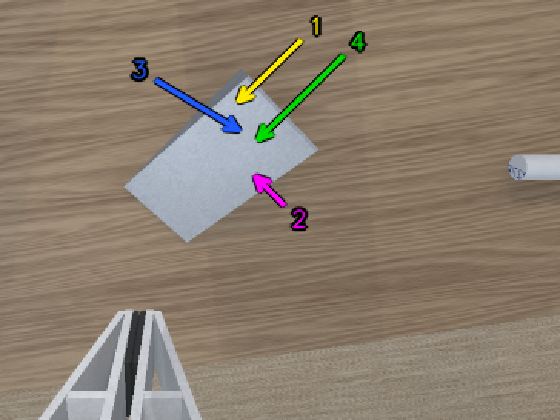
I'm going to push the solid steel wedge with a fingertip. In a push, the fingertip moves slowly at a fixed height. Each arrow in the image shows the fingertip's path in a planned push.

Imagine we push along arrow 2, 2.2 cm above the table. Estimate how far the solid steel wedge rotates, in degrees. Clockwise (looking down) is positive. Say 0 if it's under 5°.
0
